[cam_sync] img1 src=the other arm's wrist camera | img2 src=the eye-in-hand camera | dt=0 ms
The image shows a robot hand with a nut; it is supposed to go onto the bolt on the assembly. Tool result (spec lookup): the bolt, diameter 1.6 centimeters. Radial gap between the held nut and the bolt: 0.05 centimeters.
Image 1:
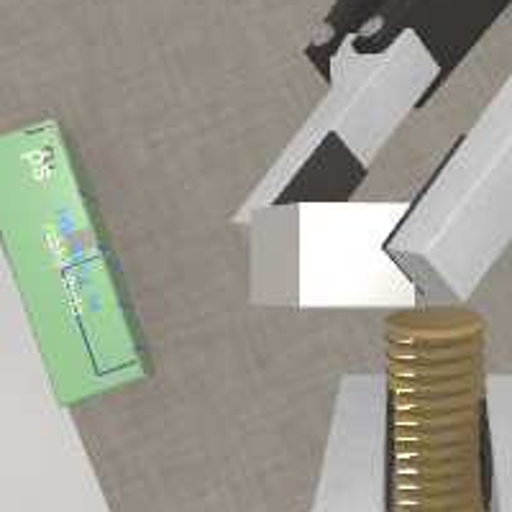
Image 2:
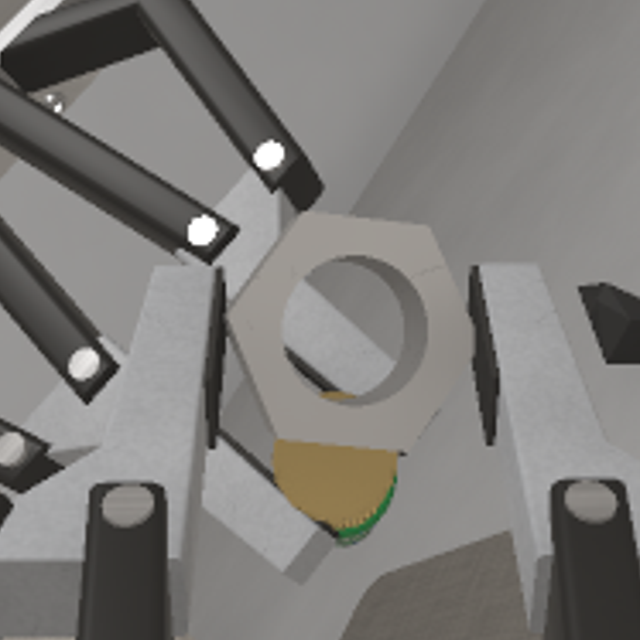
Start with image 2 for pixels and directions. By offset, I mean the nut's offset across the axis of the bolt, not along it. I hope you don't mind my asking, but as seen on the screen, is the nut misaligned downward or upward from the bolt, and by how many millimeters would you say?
Upward, 15 mm

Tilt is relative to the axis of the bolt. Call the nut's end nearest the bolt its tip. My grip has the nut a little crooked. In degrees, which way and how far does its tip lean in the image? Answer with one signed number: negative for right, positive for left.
9.0°

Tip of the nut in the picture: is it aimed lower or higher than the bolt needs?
higher

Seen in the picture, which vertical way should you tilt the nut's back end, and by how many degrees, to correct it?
Up, 9.7°
